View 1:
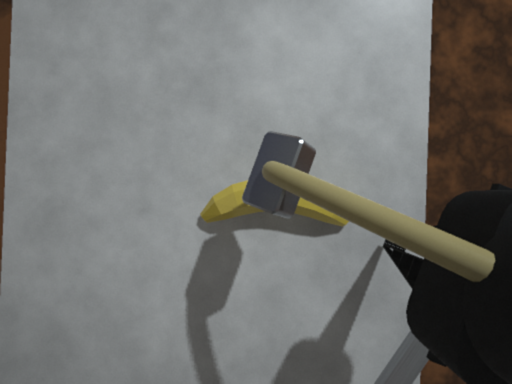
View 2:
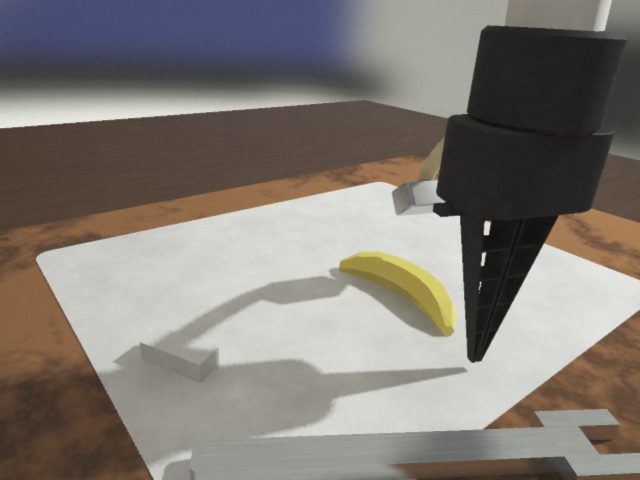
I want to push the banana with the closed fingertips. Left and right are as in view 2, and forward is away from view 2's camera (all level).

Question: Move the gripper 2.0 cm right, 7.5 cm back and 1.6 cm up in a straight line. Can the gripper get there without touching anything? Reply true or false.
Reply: true
